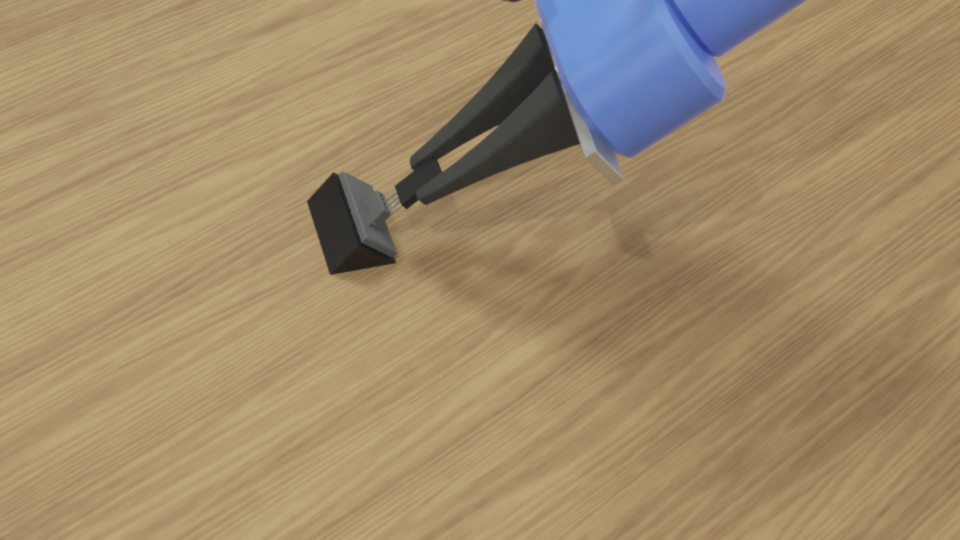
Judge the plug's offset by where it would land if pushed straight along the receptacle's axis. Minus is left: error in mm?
3.2 mm
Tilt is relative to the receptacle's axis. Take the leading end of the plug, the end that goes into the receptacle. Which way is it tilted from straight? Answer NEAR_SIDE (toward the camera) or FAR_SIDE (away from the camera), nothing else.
NEAR_SIDE
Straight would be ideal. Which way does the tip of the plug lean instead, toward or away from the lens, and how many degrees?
Toward the lens, 7°
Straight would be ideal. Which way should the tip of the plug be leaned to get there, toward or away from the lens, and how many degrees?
Away from the lens, 7°
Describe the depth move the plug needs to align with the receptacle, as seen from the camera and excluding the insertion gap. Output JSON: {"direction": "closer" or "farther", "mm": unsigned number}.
{"direction": "farther", "mm": 4.5}
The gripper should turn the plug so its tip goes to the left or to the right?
So the tip goes to the right.
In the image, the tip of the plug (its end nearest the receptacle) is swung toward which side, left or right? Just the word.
left
